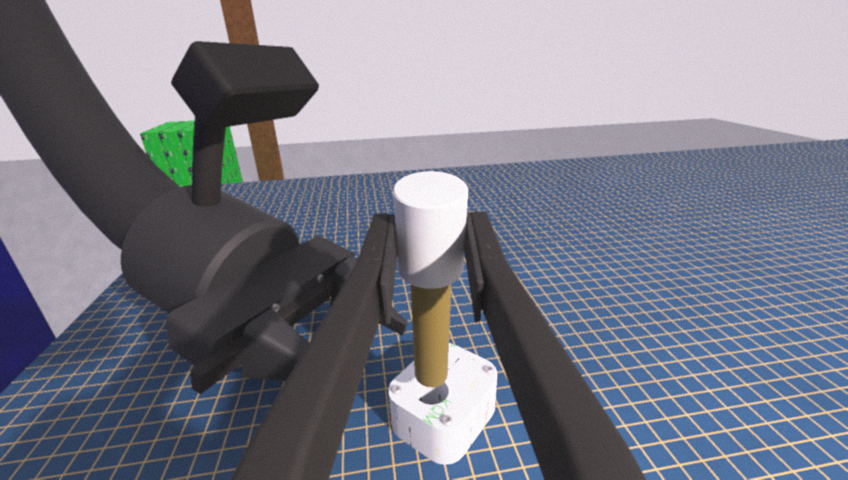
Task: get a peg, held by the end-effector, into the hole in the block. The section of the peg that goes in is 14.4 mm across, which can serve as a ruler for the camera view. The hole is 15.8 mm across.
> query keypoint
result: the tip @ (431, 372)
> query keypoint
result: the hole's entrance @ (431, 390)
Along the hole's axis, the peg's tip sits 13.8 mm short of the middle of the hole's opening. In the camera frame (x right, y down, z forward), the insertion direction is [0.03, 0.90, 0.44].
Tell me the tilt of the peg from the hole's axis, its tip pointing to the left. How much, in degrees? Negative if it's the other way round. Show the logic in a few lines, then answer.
Tip at (431, 372)
50 mm back along its center line: (430, 287)
If it were straight, that would be at (428, 273)
The difference has a component of 1.5 px to the right
At about 2.73 px/mm, that's 1.5 / 2.73 = 0.5 mm
Its top leans asin(0.5 / 50) = 1° that way, so its tip points to the left
Final answer: 1
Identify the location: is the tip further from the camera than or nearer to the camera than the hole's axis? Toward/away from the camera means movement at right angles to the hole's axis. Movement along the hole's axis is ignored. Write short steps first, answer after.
Tip at (431, 372), hole at (431, 390)
Gap along the axis ≈ 13.8 mm
Pushed straight in, it lands at (431, 396)
Its miss has a component of 5.4 px nearer to the camera
Scale that way ≈ 1.75 px/mm
Offset = 5.4 / 1.75 = 3.1 mm
Final answer: Nearer
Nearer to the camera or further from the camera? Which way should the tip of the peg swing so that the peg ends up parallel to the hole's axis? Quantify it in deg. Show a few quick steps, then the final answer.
If it were straight, the peg would be seen about 45° from end-on
It's seen about 35° from end-on
Its top leans 45 - 35 = 10° nearer to the camera, so its tip points further from the camera
Final answer: Nearer, 10°
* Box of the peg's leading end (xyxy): [414, 359, 447, 387]
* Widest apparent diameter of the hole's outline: 35 px
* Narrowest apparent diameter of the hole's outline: 27 px
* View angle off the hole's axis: 43°
